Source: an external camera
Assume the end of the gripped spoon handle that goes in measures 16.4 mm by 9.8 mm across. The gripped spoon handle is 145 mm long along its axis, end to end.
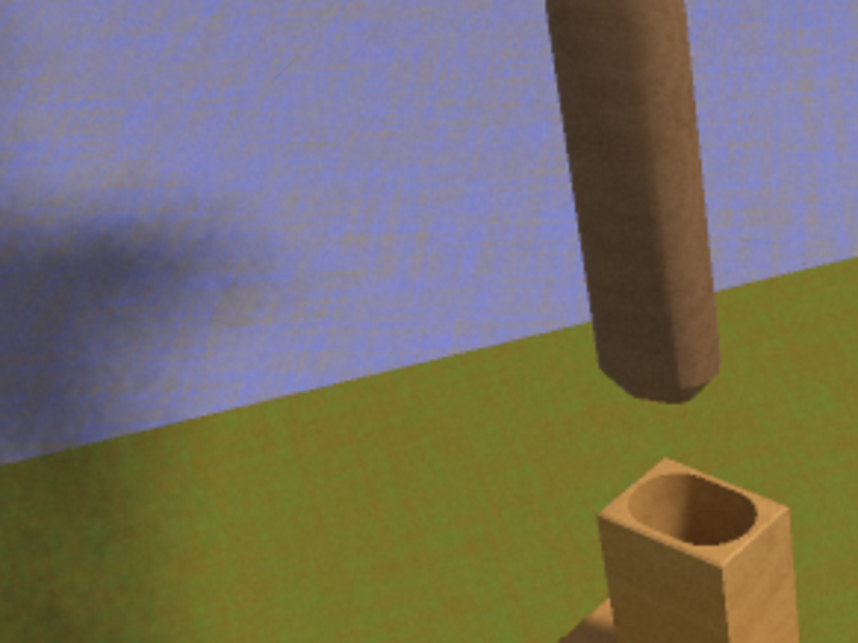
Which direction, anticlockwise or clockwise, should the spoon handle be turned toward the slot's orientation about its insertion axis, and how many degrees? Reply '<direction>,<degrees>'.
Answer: clockwise,16
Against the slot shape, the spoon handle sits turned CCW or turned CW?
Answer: CCW
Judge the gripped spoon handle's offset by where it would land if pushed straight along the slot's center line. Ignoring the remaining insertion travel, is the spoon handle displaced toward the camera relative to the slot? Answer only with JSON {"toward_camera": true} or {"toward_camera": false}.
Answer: {"toward_camera": true}
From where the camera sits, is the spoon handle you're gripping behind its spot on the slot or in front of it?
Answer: In front
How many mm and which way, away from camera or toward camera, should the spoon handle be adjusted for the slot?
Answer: 5.3 mm away from the camera.
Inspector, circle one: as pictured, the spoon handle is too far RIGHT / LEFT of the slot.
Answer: Left
